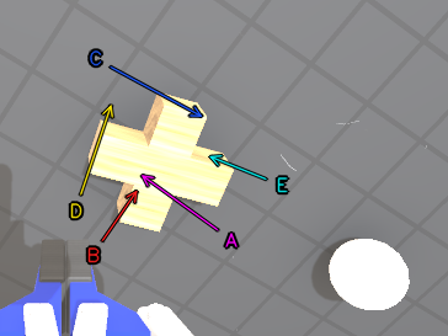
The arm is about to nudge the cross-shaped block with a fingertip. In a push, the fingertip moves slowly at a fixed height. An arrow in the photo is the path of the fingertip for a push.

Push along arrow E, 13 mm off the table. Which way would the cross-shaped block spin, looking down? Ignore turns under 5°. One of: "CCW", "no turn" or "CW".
CCW
